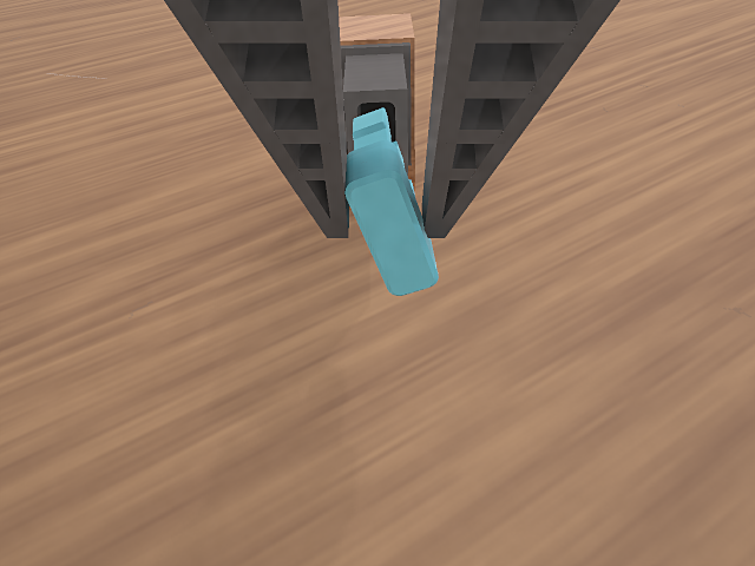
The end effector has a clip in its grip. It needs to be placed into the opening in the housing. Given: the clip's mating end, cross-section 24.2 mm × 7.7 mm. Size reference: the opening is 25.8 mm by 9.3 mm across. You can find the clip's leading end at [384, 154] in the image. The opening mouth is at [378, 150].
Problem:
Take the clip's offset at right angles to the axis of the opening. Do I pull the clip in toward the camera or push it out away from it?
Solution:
Push it out away from the camera, 4.1 mm.
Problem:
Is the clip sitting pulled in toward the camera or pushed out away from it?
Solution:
Pulled in toward the camera, 4.1 mm.
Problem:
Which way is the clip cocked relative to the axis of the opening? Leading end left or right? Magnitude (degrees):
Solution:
2° left
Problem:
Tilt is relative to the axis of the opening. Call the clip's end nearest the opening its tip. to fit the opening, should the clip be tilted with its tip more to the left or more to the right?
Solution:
right
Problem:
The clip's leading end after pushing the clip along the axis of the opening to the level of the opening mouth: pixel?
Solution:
[383, 135]
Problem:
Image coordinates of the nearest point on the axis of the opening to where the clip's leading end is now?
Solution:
[378, 170]
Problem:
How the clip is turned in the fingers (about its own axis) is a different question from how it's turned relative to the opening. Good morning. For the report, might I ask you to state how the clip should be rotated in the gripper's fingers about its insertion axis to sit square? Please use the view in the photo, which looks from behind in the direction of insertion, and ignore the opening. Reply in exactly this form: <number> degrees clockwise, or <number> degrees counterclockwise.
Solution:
20 degrees clockwise
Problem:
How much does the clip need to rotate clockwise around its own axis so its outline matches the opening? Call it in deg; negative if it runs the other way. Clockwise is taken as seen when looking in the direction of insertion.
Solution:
17
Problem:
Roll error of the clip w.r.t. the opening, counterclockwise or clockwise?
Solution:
Counterclockwise
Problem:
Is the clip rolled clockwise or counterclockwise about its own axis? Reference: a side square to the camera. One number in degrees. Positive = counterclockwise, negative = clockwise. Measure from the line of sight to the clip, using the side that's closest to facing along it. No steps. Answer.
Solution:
13
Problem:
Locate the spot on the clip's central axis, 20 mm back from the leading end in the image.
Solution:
[389, 196]
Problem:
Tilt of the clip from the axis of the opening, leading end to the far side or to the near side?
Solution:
Far side
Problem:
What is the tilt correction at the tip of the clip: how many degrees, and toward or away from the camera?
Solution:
3° toward the camera
